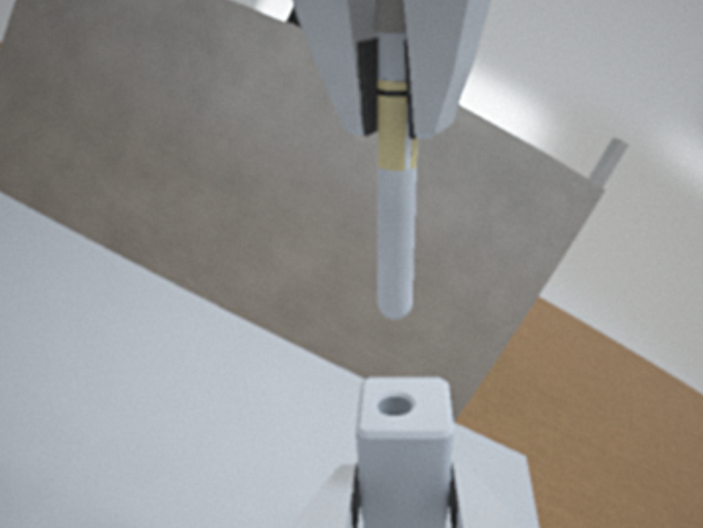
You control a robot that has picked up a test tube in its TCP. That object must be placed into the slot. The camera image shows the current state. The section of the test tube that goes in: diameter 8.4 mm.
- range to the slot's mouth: 15.0 cm

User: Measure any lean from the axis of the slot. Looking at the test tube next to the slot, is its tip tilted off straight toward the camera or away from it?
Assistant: Its tip is tilted off away from the camera.

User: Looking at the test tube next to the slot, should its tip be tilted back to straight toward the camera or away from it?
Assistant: Its tip should be tilted back toward the camera.

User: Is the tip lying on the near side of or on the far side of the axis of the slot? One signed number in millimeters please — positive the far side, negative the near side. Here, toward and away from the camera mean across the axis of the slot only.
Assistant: 1.6

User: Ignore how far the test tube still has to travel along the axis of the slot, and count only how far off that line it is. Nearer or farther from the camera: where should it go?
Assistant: nearer
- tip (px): (395, 316)
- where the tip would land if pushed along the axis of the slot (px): (395, 399)

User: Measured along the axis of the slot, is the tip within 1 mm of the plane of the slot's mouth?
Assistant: no
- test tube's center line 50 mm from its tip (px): (397, 115)
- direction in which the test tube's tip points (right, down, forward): [-0.02, 0.82, 0.58]

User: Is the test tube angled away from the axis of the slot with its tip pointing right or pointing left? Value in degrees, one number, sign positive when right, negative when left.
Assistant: -1
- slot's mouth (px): (394, 403)
